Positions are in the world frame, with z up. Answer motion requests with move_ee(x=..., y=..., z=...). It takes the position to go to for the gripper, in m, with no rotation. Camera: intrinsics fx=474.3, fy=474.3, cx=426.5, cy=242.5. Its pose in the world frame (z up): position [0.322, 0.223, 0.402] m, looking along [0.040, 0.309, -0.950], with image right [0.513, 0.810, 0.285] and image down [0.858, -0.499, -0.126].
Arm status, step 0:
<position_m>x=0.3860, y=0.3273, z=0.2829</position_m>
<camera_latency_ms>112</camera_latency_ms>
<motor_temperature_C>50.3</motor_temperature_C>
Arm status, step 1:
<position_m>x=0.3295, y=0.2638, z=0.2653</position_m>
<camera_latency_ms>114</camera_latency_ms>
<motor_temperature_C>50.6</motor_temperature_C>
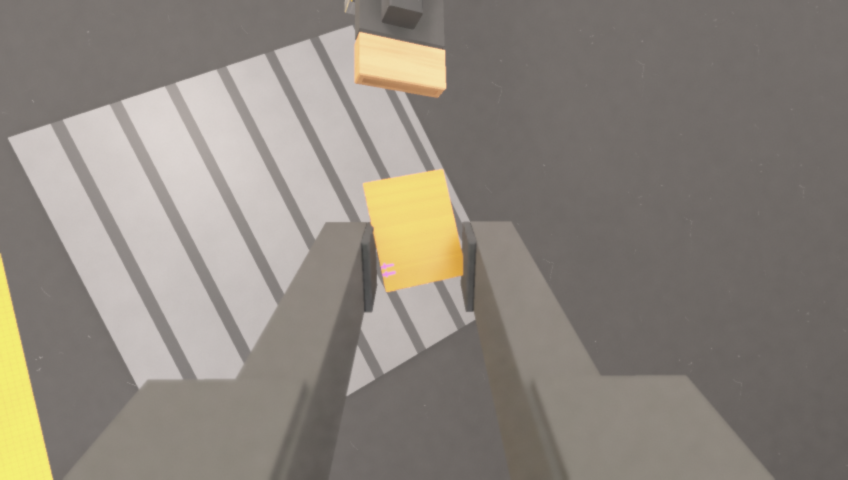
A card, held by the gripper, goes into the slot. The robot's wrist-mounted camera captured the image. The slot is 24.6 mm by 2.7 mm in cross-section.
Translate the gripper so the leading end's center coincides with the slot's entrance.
move_ee(x=0.3037, y=0.2808, z=0.2589)
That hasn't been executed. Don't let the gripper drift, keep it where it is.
move_ee(x=0.3295, y=0.2638, z=0.2653)
